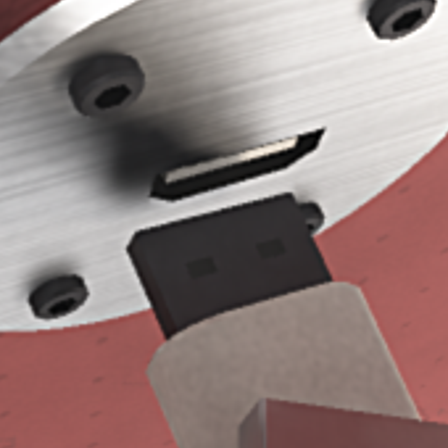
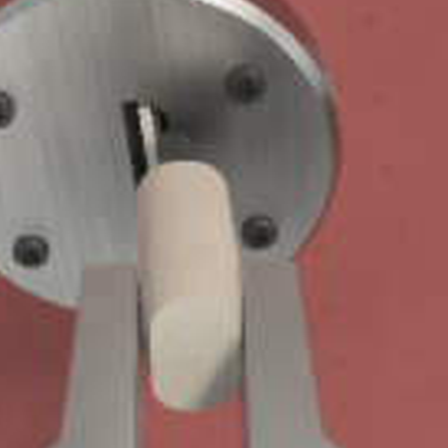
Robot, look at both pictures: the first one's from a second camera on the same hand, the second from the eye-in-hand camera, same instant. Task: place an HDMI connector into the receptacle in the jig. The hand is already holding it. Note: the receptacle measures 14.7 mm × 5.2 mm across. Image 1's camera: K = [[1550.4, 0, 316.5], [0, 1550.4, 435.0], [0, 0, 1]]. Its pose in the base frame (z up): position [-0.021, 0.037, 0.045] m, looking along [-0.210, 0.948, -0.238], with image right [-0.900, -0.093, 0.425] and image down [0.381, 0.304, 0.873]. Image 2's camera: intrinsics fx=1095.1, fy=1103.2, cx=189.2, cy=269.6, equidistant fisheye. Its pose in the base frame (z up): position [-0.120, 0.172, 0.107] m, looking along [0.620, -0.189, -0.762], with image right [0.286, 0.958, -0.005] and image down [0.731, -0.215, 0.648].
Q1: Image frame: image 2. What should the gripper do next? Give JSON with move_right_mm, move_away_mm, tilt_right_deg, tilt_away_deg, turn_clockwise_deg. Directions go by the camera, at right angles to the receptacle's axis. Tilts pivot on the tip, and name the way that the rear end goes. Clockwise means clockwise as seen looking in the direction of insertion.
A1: {"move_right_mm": -3.6, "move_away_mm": -2.5, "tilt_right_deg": -4, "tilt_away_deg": 1, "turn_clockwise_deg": -6}
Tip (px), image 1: (205, 222)
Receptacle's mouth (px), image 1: (236, 168)
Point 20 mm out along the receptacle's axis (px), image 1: (347, 392)
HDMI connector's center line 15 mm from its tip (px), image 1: (283, 393)
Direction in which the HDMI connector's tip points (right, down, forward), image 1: [-0.41, -0.90, 0.17]
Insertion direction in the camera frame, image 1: [-0.42, -0.87, 0.24]
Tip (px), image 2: (178, 179)
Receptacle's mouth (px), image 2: (150, 150)
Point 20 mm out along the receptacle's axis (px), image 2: (144, 255)
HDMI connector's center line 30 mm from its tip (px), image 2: (195, 350)
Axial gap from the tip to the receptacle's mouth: 2.2 mm
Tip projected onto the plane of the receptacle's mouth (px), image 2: (178, 168)
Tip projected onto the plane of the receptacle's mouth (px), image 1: (194, 199)
